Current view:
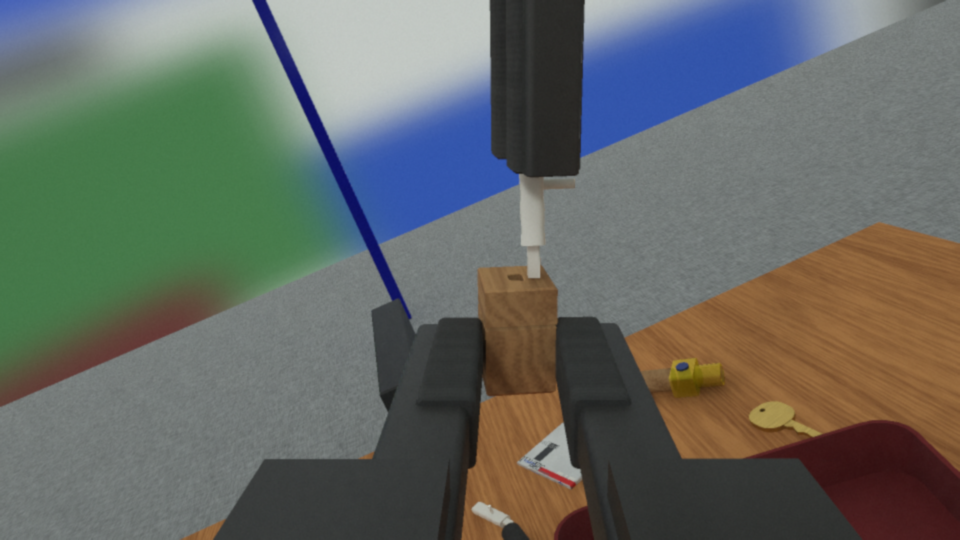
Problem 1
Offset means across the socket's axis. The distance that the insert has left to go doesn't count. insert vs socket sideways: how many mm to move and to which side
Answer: 4.0 mm, left
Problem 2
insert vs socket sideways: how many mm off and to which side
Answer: 4.0 mm, right
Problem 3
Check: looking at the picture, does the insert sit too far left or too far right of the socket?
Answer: Too far right
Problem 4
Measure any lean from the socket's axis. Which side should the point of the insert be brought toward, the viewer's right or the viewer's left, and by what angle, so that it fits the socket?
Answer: The viewer's left, 2°
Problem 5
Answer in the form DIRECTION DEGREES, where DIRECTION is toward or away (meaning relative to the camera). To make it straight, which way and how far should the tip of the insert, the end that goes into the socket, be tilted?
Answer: away 11
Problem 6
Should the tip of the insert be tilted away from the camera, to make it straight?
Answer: Yes
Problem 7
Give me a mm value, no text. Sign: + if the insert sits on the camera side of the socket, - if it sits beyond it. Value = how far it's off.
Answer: 1.7
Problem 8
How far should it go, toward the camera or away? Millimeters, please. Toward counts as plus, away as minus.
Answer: -1.7 mm
